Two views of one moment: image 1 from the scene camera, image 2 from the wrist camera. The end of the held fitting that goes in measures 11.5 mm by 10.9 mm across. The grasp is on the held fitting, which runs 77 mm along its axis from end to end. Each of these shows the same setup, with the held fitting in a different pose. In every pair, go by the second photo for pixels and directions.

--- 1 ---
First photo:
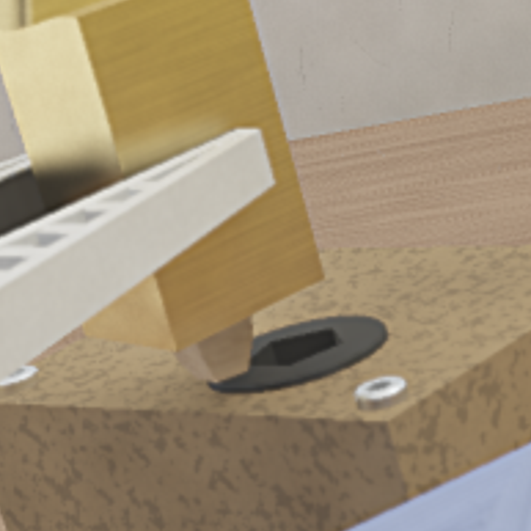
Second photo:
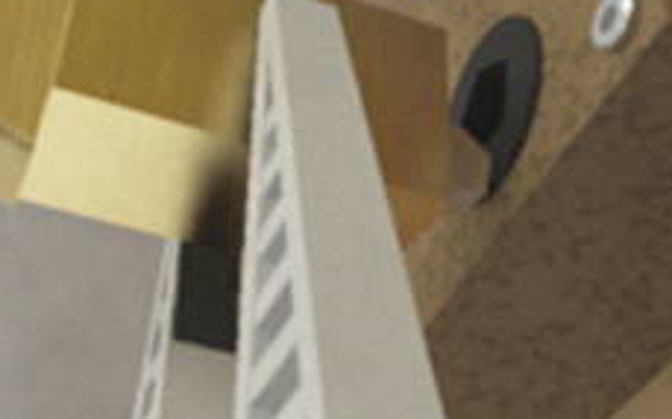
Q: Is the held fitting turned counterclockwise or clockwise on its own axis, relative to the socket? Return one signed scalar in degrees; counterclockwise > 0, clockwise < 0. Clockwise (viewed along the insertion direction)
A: -8

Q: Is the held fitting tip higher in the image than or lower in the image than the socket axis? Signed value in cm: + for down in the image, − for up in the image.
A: 0.82

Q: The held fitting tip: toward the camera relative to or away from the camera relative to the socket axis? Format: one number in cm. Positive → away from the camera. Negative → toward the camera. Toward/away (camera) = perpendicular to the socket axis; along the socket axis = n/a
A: -0.91

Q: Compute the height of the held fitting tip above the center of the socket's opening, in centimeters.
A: 0.20 cm

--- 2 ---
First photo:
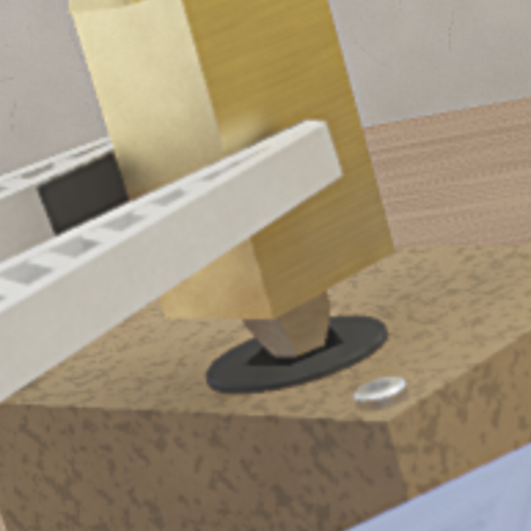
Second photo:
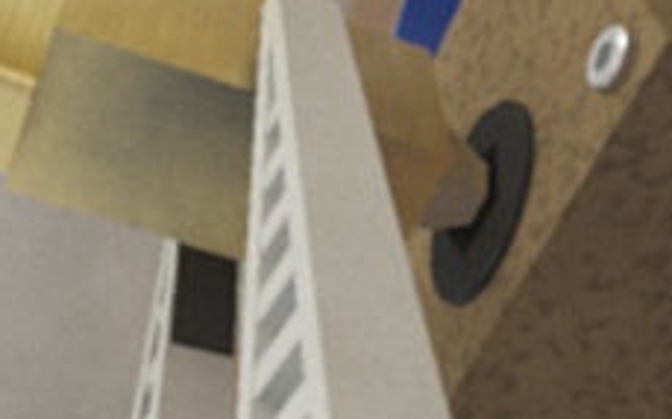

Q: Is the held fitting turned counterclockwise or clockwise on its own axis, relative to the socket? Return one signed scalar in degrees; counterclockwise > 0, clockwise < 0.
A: 0

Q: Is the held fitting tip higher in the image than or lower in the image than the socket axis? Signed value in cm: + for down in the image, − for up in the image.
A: -0.07

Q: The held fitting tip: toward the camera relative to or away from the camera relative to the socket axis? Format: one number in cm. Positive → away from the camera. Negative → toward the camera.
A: -0.04

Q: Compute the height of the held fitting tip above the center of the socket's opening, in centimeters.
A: 0.02 cm

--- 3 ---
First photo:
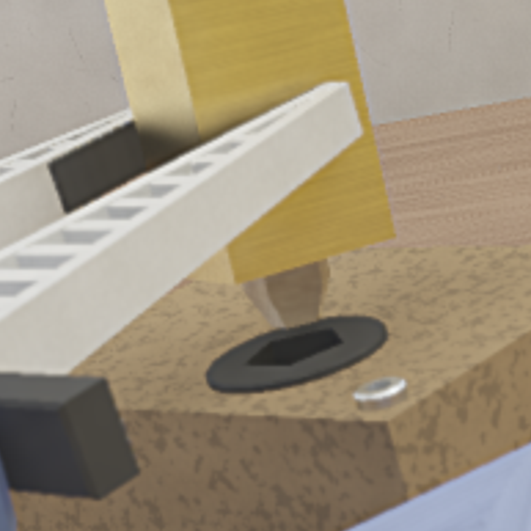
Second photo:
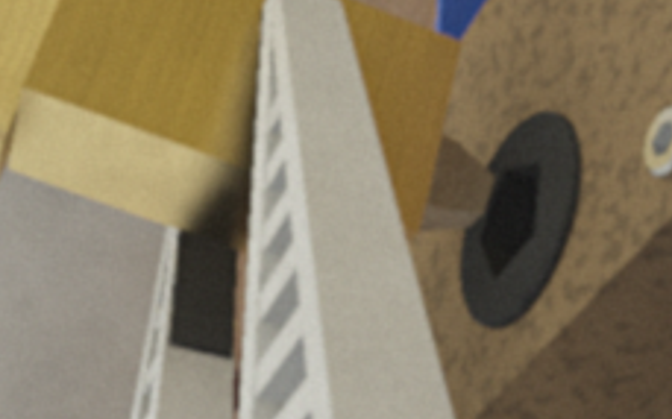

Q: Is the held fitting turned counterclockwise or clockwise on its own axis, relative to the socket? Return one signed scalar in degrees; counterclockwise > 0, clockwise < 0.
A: -18

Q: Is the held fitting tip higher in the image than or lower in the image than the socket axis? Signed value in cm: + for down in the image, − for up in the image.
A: -0.10

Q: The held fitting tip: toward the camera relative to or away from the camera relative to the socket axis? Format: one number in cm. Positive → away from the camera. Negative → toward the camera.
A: 0.44

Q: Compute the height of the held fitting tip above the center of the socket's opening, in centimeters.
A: 0.21 cm

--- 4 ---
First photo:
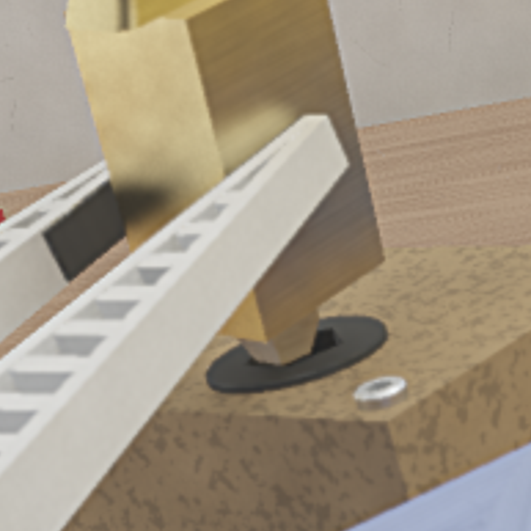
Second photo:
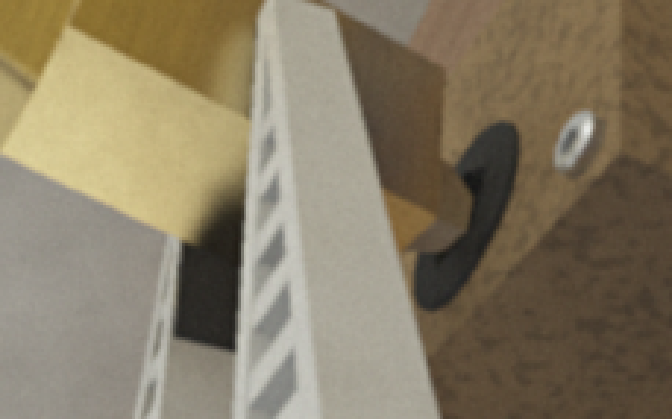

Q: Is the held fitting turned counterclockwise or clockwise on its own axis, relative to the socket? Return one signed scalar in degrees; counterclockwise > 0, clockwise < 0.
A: 1

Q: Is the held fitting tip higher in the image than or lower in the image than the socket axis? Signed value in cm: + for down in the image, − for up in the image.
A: 0.11

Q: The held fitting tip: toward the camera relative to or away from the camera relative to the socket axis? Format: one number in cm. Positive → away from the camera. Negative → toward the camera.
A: -0.42

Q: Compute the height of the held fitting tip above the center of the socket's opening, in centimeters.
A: 0.10 cm

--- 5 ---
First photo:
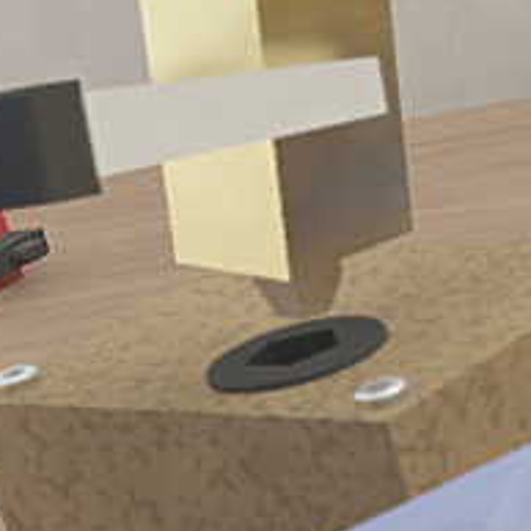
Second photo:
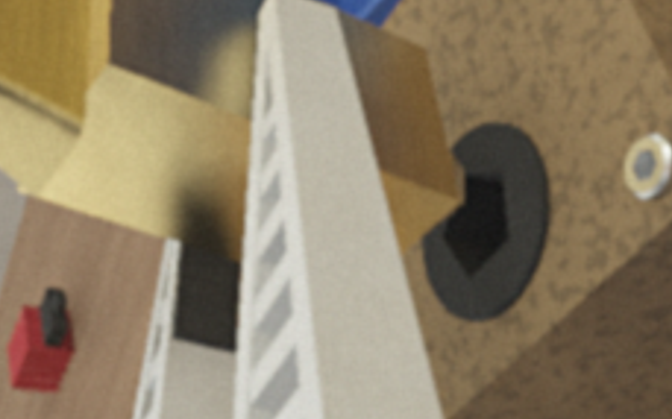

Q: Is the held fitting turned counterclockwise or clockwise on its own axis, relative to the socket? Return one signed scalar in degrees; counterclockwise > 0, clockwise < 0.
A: 0

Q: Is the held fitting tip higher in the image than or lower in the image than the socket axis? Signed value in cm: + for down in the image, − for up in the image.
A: -0.23

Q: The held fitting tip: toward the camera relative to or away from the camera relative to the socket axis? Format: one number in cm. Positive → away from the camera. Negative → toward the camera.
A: 0.05

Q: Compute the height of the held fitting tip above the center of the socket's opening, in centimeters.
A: 0.43 cm

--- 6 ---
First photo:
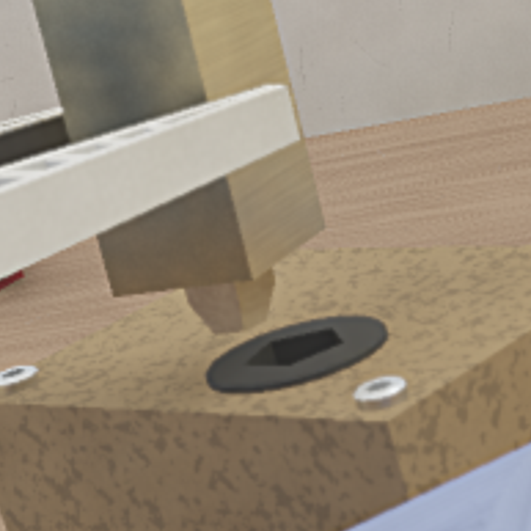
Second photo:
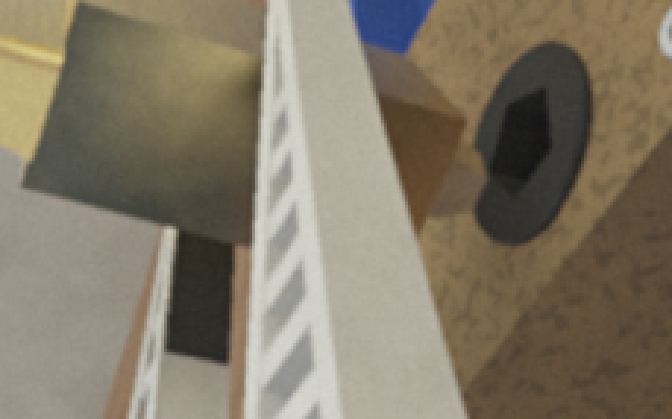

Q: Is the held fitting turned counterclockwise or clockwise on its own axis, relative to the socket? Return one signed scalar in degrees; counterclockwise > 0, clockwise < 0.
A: 20

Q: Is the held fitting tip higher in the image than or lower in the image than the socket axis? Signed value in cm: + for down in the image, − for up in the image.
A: 0.62

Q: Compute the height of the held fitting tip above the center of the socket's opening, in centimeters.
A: 0.45 cm
